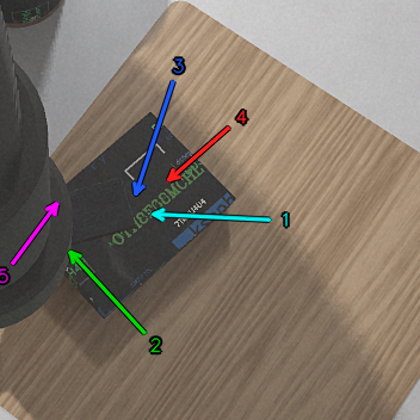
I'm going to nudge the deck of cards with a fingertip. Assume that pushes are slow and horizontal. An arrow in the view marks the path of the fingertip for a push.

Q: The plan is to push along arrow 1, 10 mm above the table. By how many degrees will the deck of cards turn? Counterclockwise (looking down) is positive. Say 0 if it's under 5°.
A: 23
